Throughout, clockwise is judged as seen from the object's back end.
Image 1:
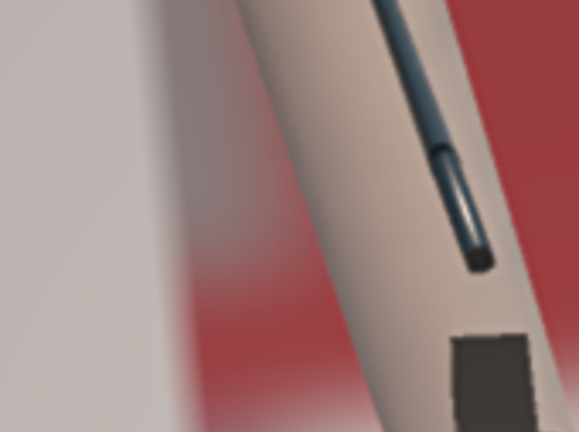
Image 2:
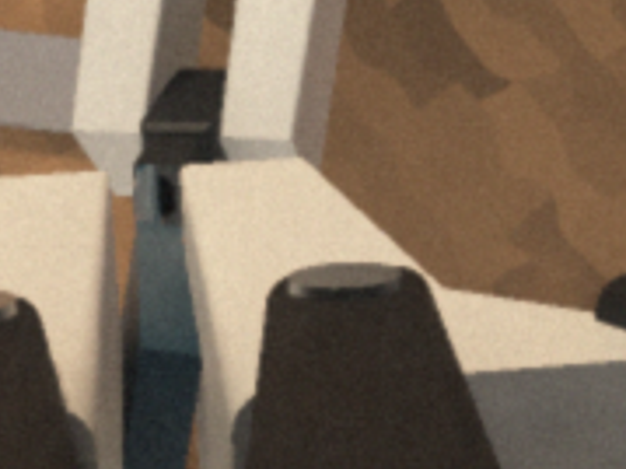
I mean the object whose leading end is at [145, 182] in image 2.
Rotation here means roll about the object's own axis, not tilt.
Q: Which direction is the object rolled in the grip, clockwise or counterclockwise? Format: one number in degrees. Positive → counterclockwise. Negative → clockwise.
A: -13
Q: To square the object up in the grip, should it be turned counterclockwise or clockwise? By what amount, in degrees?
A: 13° counterclockwise
